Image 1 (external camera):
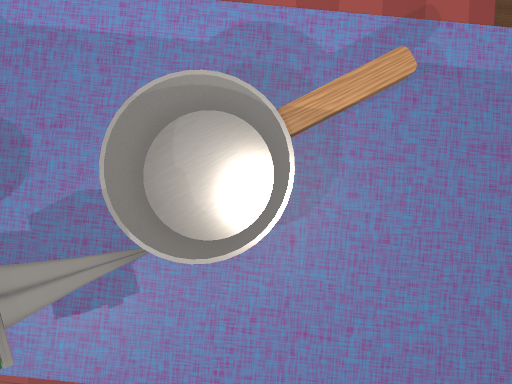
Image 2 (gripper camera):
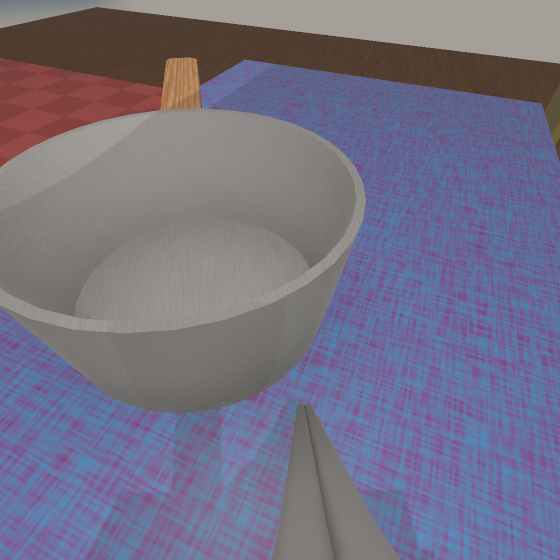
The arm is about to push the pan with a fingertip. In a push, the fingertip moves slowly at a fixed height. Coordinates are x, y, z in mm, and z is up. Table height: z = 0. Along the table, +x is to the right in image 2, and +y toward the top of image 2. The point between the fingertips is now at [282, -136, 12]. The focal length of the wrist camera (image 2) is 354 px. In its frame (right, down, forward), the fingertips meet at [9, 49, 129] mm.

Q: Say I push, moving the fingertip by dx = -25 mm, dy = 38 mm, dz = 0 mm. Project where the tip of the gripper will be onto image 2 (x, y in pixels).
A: [243, 327]

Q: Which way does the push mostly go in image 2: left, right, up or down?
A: up

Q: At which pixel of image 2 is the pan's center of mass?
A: [193, 249]

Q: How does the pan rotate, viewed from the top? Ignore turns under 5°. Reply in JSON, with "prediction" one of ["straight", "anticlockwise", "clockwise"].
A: {"prediction": "straight"}
